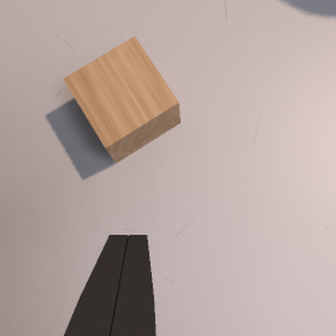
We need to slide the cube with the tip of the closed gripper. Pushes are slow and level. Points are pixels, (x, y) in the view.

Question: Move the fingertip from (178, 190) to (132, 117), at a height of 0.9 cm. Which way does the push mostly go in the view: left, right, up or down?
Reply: up

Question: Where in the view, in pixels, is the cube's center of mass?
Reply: (125, 102)

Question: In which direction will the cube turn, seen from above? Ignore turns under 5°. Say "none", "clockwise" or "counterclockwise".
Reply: none
